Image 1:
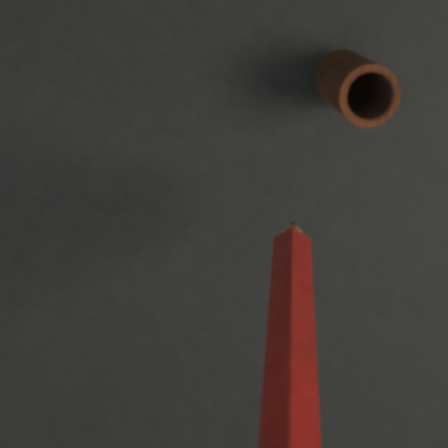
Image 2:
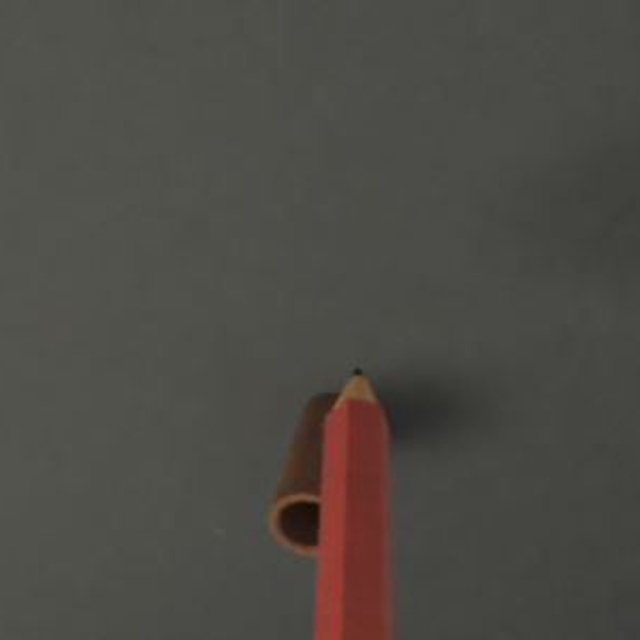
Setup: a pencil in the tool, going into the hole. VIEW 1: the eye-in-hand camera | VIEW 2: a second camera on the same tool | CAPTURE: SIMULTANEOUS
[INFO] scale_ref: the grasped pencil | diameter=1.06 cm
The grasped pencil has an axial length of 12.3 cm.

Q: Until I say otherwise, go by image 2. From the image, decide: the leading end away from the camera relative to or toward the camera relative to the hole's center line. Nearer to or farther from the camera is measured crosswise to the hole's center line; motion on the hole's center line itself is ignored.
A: toward
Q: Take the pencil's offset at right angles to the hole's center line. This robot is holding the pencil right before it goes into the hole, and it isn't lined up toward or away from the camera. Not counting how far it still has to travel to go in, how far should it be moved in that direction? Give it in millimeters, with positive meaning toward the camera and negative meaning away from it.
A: -38 mm
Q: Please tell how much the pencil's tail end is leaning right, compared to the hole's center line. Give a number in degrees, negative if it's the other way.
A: 8
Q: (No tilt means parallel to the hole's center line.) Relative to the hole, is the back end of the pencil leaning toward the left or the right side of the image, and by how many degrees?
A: Toward the right side, 8 degrees
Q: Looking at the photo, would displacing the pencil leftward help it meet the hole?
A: Yes
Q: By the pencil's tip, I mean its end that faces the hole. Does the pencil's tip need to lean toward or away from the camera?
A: It needs to lean toward the camera.
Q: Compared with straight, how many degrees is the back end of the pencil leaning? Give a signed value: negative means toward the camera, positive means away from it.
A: -6°
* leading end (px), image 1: (292, 224)
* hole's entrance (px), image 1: (370, 96)
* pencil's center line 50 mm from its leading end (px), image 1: (291, 309)
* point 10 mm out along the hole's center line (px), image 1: (380, 103)
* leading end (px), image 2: (357, 370)
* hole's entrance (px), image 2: (308, 525)
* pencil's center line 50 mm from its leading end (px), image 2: (355, 558)
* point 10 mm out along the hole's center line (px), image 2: (298, 561)
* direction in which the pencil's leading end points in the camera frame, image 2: [-0.05, -0.61, 0.79]
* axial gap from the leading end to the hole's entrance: 0 mm
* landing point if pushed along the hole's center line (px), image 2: (358, 370)
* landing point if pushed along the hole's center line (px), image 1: (292, 224)
